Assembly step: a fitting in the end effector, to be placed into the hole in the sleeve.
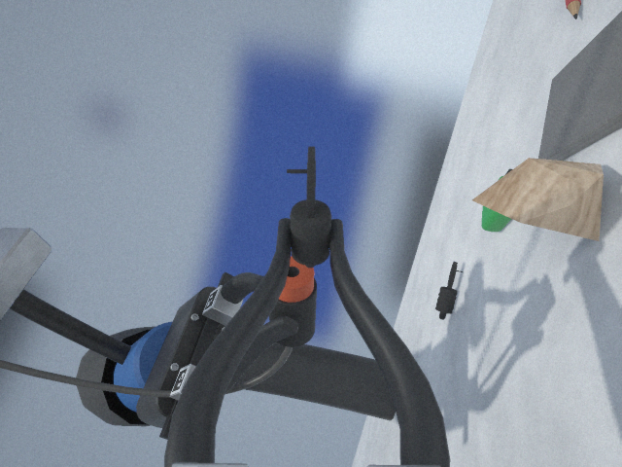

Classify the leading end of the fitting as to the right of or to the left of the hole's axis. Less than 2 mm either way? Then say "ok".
Right

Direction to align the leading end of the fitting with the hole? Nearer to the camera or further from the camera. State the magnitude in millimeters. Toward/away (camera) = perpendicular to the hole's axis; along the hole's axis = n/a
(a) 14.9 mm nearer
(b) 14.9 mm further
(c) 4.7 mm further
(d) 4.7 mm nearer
c

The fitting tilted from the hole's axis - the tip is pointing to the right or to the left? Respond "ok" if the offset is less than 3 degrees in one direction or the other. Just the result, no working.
ok

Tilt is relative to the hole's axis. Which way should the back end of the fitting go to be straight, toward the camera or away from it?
Away from the camera, by 2°.

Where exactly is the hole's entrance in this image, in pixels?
(291, 271)

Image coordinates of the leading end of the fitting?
(310, 264)

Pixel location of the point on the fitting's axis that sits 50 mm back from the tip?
(311, 162)

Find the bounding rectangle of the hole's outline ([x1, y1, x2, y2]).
[284, 266, 299, 277]

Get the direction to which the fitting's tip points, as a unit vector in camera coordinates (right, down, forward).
[-0.01, 0.73, 0.68]

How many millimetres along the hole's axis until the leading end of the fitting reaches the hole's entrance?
9.1 mm

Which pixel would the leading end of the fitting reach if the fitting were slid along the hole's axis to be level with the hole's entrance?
(309, 279)

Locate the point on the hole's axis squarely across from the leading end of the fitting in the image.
(291, 256)
